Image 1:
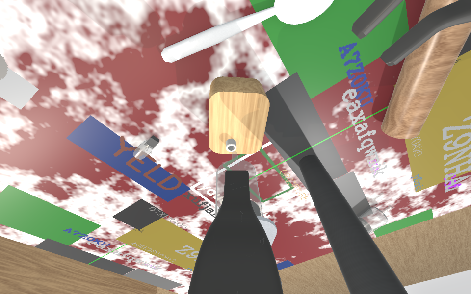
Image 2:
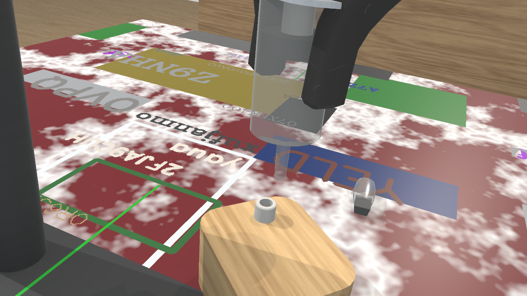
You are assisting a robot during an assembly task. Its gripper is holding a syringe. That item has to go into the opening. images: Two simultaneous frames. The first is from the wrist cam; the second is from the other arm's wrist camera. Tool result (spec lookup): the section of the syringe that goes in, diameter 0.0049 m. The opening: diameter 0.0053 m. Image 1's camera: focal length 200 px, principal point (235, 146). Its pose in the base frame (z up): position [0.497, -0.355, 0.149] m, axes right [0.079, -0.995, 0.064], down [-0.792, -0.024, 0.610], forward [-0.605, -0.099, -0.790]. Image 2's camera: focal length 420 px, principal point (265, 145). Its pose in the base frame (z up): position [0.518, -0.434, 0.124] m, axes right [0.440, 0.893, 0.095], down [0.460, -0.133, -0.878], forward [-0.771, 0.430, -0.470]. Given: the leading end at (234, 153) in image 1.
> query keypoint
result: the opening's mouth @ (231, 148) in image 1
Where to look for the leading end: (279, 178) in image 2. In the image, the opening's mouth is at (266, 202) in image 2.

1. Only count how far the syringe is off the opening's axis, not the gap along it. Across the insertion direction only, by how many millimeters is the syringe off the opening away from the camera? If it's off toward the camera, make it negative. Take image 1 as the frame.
-8.7 mm
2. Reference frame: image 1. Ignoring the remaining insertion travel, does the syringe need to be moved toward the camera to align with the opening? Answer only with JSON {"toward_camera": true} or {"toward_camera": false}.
{"toward_camera": false}
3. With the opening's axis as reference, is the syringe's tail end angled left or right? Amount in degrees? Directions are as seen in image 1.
left, 1 degree
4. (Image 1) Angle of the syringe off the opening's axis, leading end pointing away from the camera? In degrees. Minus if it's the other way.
-2
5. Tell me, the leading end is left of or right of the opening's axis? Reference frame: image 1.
right
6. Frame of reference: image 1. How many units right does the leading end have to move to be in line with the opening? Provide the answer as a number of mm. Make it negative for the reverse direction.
-2.0
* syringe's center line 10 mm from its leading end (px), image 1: (235, 163)
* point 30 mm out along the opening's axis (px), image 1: (233, 176)
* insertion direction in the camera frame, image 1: [-0.06, -0.61, 0.79]
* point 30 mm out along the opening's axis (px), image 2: (274, 134)
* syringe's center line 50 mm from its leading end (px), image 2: (296, 35)
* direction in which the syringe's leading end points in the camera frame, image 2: [-0.08, 0.90, 0.44]
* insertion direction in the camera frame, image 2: [-0.10, 0.88, 0.47]
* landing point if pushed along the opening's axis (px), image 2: (274, 216)
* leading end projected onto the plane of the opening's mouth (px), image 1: (233, 139)
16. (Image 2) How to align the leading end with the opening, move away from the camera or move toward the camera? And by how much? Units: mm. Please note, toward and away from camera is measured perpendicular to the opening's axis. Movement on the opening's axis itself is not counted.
away, 8.0 mm
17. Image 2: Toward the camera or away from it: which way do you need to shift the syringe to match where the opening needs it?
Away
